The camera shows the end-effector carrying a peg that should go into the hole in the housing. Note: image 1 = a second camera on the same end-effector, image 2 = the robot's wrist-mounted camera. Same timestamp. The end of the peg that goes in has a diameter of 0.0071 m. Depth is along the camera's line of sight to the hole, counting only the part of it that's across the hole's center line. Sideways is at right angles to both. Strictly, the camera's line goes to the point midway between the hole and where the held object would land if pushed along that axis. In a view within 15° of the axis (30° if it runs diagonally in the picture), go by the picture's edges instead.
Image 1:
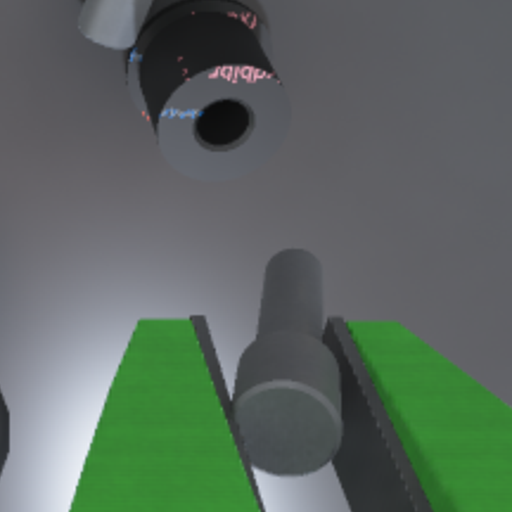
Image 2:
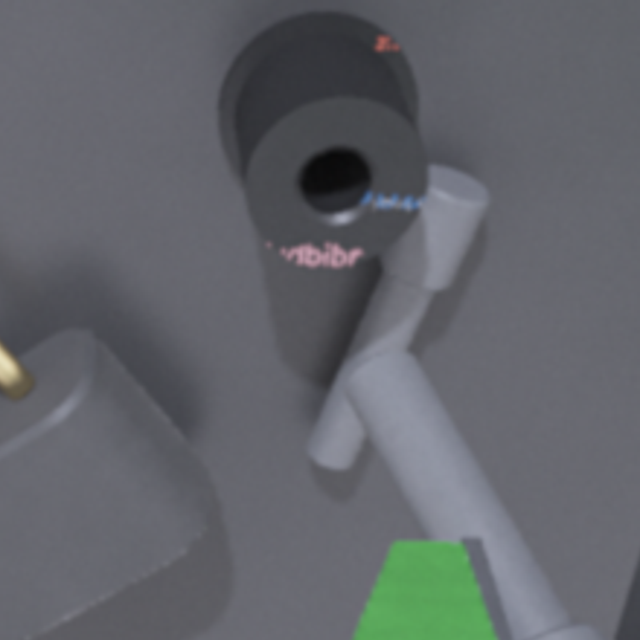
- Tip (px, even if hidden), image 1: (294, 273)
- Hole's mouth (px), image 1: (223, 125)
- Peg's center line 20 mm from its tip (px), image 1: (290, 332)
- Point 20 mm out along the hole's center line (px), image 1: (253, 194)
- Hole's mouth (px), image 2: (336, 185)
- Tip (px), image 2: (378, 374)
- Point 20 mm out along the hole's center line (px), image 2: (359, 270)
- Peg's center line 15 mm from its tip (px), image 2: (450, 499)
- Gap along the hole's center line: 39.1 mm
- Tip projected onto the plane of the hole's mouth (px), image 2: (330, 188)
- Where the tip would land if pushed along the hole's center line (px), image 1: (228, 123)

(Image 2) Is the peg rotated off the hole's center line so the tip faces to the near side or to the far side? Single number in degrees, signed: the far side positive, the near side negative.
-21

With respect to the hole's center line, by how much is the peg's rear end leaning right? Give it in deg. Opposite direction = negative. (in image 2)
12

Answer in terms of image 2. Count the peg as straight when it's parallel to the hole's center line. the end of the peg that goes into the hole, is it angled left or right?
left
